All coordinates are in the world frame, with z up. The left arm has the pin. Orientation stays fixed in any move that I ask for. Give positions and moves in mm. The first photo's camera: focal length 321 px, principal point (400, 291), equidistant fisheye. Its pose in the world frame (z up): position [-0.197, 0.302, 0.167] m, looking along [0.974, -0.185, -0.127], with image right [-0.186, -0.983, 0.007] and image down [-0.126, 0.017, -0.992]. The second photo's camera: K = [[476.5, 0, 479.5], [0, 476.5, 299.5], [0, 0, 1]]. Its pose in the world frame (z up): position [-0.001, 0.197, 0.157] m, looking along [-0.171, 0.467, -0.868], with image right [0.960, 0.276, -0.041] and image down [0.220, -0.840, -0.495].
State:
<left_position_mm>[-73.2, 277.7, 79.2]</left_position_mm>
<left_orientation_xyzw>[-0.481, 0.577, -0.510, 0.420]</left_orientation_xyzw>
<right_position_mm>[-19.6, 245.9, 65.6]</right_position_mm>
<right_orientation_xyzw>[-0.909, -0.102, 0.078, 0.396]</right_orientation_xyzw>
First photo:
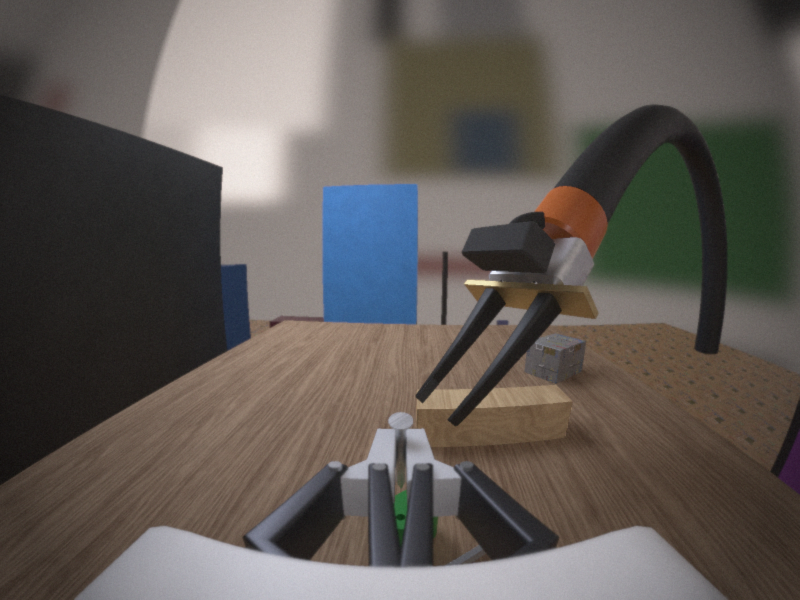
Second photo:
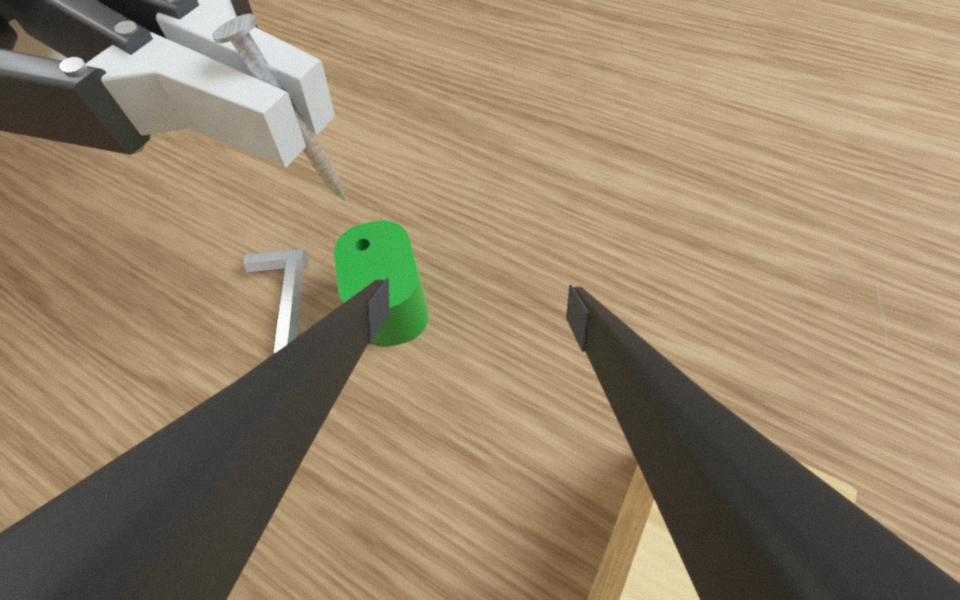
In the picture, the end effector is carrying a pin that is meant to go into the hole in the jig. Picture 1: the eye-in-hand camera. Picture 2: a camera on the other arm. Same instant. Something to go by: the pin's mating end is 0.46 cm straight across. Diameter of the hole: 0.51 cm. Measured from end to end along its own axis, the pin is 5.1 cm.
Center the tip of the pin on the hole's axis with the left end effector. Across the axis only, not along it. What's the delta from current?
[-0.6, 0.1, 0.0]
